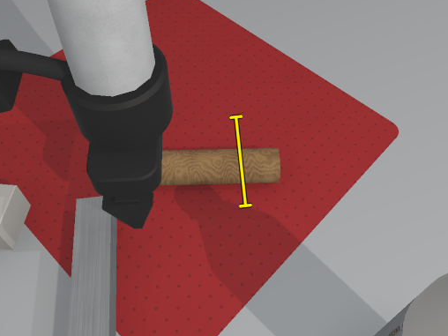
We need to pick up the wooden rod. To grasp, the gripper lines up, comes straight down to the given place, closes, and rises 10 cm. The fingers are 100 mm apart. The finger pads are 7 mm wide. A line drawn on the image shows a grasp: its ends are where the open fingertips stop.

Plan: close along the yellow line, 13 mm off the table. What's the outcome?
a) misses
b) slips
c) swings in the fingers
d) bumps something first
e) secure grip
e
